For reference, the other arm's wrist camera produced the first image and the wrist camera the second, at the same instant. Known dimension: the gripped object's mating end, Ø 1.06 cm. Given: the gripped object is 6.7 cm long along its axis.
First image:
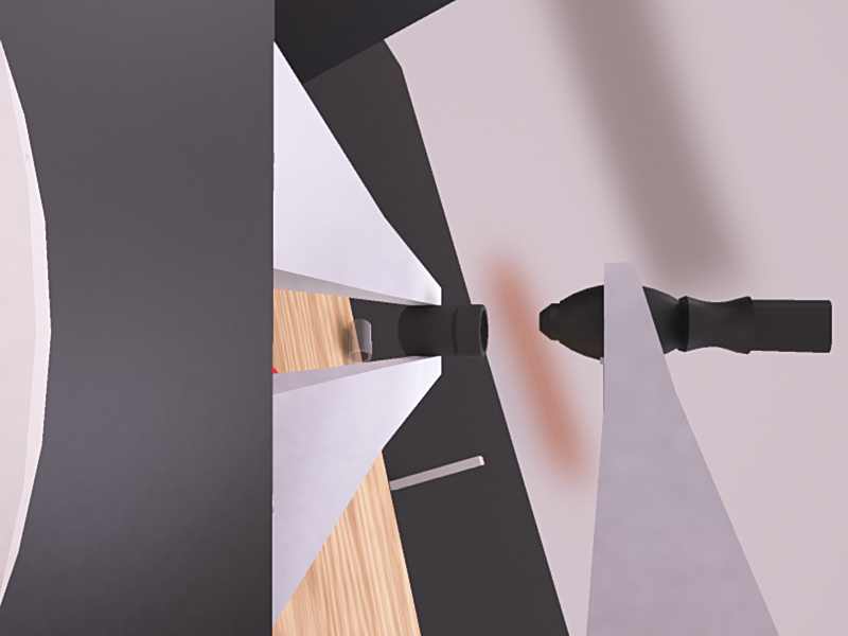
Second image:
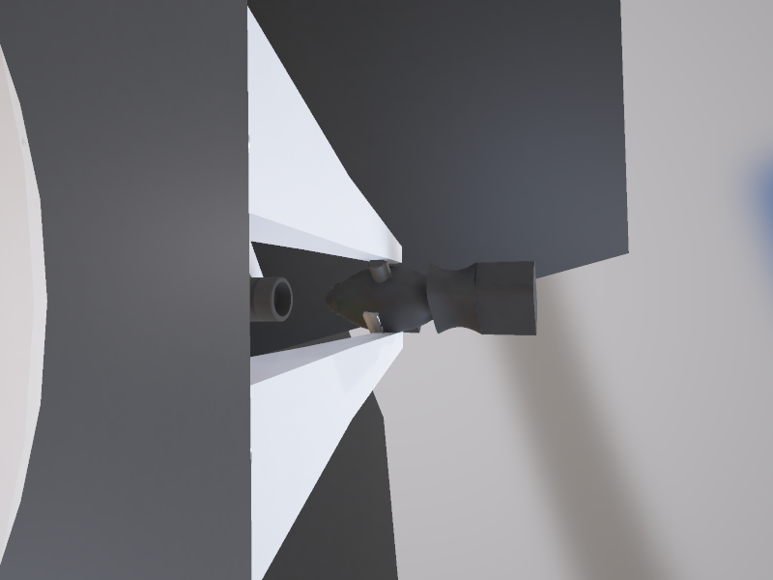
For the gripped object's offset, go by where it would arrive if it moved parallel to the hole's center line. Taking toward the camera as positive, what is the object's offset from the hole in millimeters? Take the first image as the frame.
-3.0 mm
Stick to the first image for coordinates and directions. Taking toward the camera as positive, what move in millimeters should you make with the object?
3.0 mm
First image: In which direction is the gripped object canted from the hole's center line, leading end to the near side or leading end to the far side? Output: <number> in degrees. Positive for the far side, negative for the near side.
1
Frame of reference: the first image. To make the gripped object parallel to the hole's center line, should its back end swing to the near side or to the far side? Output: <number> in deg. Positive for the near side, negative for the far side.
-1
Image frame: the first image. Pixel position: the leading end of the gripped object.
(539, 321)
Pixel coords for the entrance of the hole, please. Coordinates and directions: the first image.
(484, 330)
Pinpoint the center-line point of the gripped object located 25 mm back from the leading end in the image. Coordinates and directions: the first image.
(633, 323)
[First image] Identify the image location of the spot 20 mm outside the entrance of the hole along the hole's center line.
(555, 330)
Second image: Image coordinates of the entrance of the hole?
(282, 299)
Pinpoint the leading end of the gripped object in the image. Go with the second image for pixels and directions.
(329, 299)
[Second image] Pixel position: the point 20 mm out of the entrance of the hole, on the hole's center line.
(337, 298)
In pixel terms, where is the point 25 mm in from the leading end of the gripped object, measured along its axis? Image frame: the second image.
(399, 299)
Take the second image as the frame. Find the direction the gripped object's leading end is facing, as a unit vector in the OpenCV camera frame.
[-0.94, 0.01, 0.33]
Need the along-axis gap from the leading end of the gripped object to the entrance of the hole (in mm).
15.4
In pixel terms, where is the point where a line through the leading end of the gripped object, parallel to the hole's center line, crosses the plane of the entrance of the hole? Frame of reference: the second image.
(288, 299)
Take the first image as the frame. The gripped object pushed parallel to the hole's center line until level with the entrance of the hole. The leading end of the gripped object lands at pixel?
(486, 321)
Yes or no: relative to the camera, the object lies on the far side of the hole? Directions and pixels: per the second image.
Yes
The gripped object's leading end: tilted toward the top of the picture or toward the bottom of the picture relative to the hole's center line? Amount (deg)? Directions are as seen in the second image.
0°
